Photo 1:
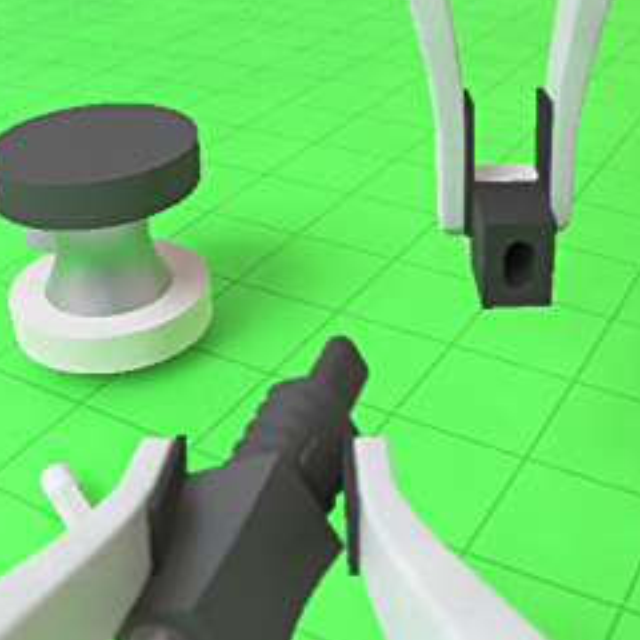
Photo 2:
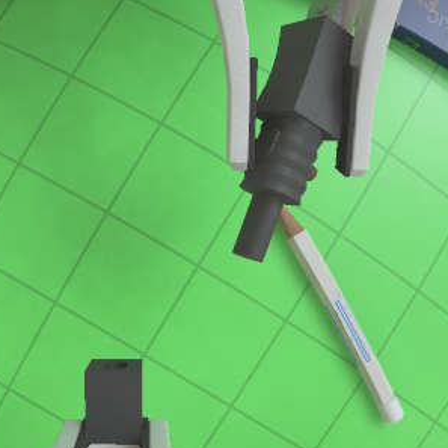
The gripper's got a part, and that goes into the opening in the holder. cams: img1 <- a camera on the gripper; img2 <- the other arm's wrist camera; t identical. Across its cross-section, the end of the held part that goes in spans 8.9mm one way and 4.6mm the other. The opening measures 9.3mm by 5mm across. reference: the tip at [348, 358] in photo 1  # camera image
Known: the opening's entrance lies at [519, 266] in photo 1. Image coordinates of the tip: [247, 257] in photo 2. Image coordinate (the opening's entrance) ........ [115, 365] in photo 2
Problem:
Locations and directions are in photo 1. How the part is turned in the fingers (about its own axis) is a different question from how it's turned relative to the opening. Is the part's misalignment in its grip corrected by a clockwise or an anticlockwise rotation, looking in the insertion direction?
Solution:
Clockwise
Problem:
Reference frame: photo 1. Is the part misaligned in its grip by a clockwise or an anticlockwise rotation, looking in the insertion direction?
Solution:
Anticlockwise
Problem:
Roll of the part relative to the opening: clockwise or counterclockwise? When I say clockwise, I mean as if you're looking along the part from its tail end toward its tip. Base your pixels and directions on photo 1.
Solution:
Counterclockwise
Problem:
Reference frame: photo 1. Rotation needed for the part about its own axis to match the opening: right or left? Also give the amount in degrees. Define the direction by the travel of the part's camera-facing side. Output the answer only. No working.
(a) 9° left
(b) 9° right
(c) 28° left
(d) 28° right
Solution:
d
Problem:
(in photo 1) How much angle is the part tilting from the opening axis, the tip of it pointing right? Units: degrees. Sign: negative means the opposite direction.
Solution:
20
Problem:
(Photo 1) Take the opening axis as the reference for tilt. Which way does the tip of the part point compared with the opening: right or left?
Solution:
Right
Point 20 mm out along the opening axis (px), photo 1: [541, 333]
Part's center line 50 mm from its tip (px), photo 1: [210, 614]
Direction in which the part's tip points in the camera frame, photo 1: [0.33, -0.56, 0.76]
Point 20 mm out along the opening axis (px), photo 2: [114, 275]
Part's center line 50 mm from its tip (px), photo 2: [315, 62]
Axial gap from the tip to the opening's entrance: 24 mm
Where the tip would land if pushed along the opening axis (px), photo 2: [244, 365]
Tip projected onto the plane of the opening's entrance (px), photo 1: [344, 273]
